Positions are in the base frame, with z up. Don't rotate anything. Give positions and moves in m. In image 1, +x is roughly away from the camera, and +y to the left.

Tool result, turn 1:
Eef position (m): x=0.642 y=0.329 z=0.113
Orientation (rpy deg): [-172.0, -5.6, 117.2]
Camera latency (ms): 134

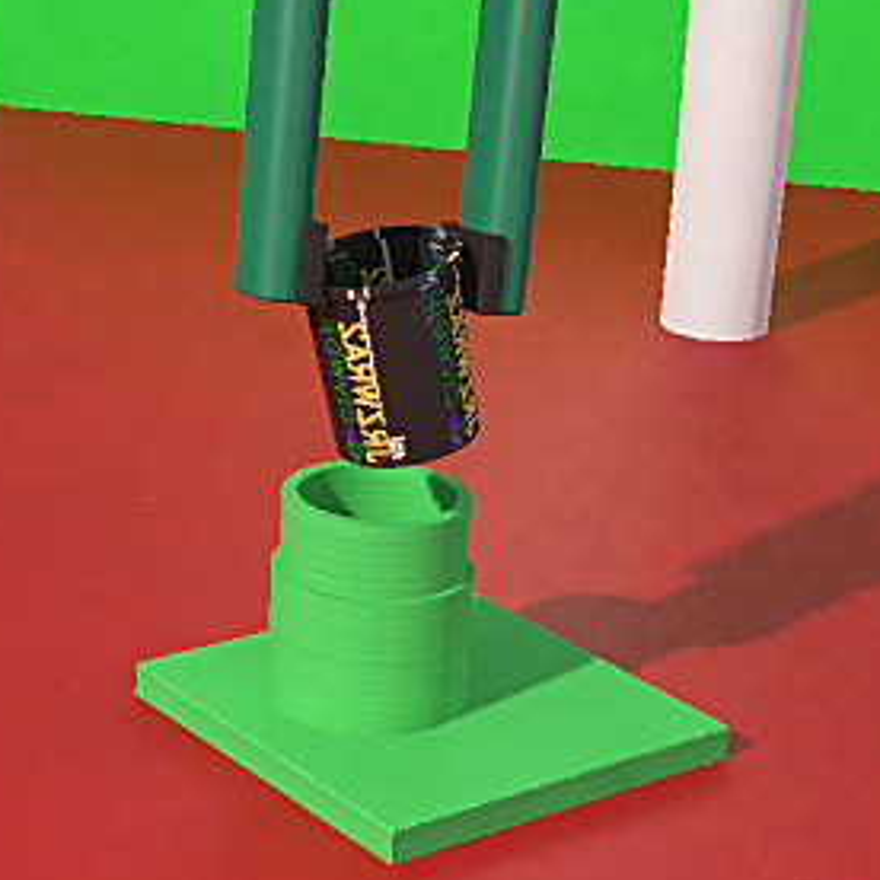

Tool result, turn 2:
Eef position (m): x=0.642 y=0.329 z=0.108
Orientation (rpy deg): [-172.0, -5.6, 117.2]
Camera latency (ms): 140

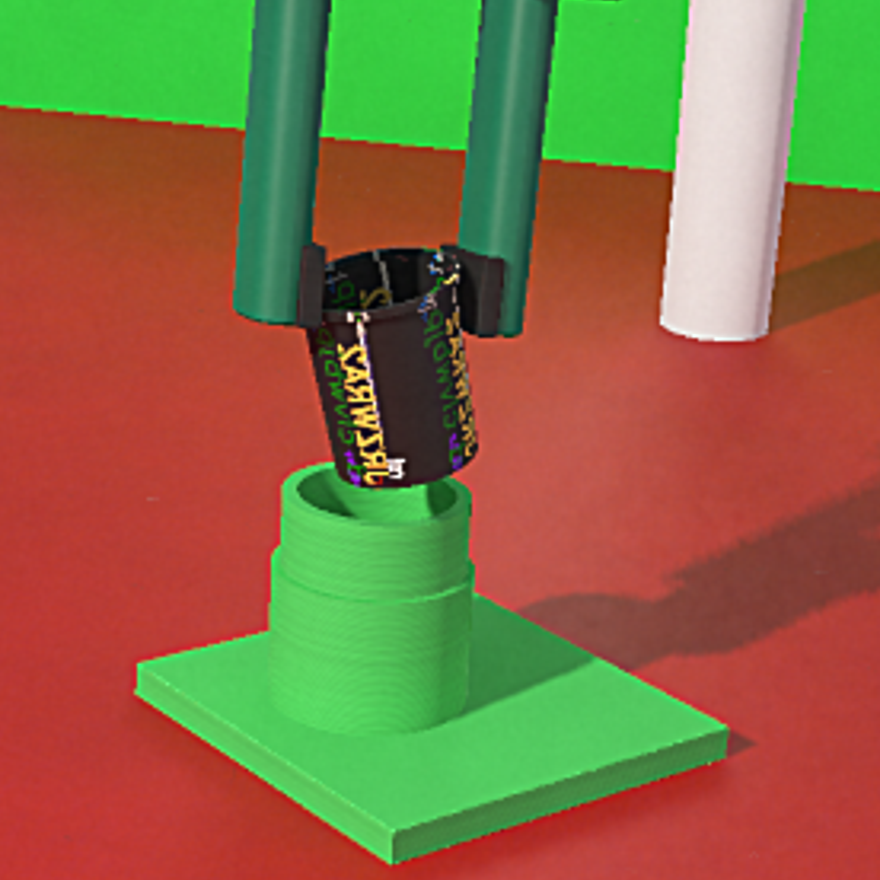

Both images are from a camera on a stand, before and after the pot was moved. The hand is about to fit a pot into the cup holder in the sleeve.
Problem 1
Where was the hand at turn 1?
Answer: x=0.642 y=0.329 z=0.113
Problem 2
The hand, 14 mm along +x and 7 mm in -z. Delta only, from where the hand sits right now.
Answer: x=0.014 y=0.000 z=-0.007
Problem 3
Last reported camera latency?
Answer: 140 ms
